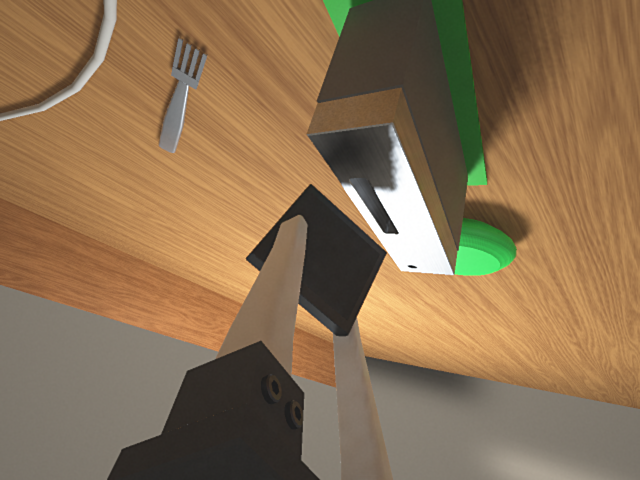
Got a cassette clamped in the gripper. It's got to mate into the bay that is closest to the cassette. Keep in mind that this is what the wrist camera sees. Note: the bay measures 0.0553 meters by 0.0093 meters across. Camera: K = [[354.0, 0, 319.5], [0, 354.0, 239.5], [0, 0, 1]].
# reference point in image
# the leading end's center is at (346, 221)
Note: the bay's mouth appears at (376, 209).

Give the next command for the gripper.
Tilt the cassette's rear end 11 degrees right and 22 degrees to the far side, pivoting on its leading end. Twist it 36 degrees clockwise, as seen from its rear end. Move the cassette 14 mm right. Then push it straight in.

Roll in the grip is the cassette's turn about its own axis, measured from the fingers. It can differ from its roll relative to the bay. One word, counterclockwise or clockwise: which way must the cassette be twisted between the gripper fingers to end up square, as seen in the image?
clockwise

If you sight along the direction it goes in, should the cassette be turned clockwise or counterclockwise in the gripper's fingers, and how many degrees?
Clockwise, 24 degrees

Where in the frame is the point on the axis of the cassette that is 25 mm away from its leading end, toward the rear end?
(325, 253)

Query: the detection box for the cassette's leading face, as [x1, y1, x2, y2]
[304, 182, 388, 258]

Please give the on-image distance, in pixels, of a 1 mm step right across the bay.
1.9

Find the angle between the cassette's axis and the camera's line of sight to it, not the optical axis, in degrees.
44

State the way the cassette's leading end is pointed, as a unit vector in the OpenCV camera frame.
[0.43, -0.62, 0.66]

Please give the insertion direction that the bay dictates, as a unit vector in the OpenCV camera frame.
[0.26, -0.89, 0.37]

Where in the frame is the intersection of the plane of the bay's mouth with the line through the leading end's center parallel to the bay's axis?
(351, 202)

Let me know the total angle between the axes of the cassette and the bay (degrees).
25
